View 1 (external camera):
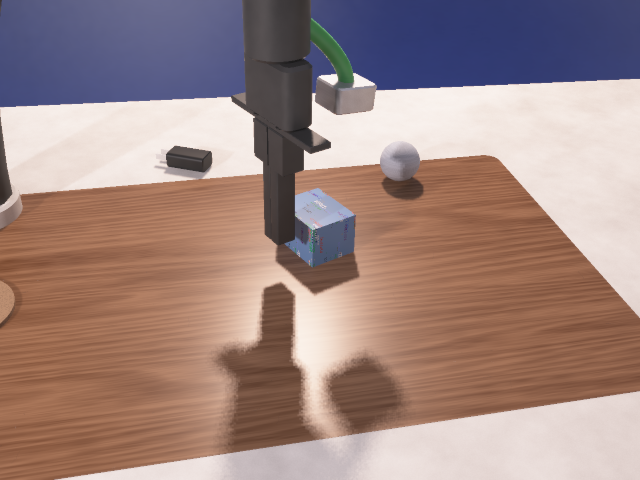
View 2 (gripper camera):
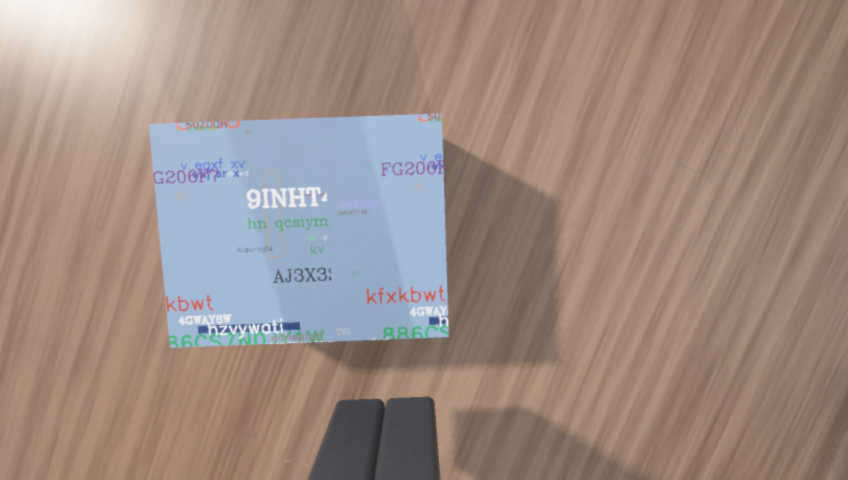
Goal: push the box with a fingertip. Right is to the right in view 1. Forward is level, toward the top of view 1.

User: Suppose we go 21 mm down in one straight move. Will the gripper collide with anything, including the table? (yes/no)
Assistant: no
